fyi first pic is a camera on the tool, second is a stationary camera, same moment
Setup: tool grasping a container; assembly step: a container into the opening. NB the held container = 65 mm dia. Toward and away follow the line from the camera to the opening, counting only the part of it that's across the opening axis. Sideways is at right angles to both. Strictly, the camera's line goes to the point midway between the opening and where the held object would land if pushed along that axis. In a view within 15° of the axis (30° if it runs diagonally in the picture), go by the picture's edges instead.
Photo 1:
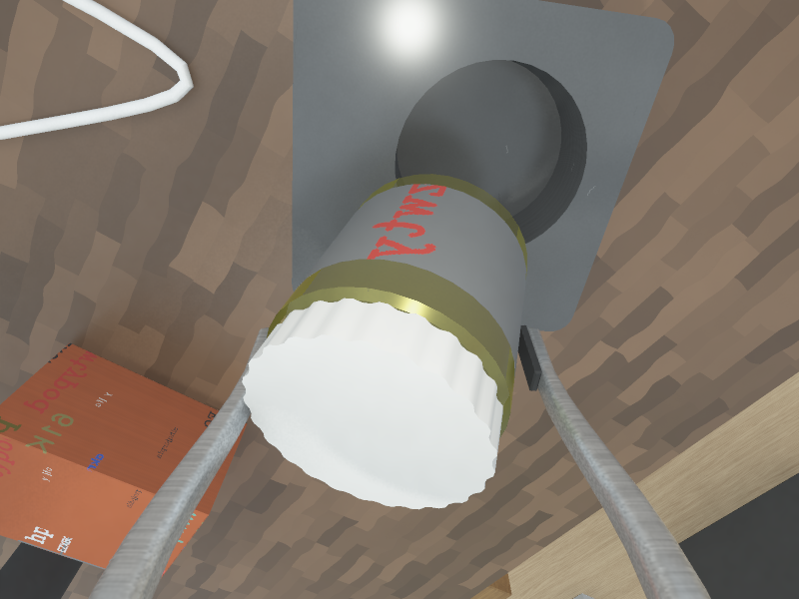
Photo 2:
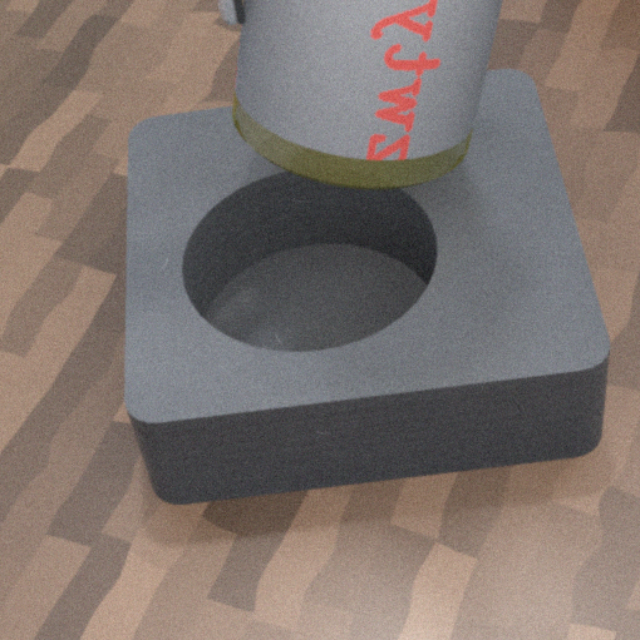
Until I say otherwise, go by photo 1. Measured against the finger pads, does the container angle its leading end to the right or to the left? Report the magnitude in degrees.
right, 16 degrees
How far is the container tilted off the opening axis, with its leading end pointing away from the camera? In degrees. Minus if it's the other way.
-3
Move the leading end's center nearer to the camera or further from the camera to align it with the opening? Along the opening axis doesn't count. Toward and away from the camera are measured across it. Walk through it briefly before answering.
Photo 1: leading end at [435, 257], opening at [489, 167]
Photo 2: leading end at [349, 129], opening at [308, 254]
Let g be the gap along the axis, d the offset away from photo 1's camera, and s the offset to the right in photo 1
s ≈ -28.0 mm
In photo 1 it looks 15.3 mm out along the axis: 0.29 g + 0.92 d + 0.27 s = 15.3
In photo 2 it looks 31.9 mm out along the axis: 0.71 g + 0.64 d - 0.31 s = 31.9
Solving: g = 14.4 mm, d = 20.3 mm
Answer: nearer
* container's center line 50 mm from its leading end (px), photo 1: [397, 351]
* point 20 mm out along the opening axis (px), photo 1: [499, 182]
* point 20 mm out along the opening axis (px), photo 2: [300, 199]
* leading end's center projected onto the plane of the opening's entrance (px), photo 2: [354, 168]
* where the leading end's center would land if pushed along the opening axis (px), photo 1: [433, 242]
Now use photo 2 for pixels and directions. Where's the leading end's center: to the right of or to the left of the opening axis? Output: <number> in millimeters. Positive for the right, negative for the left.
15.2
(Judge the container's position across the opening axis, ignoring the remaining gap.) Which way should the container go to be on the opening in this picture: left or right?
left
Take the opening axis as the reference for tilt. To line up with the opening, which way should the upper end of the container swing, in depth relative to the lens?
Toward the lens
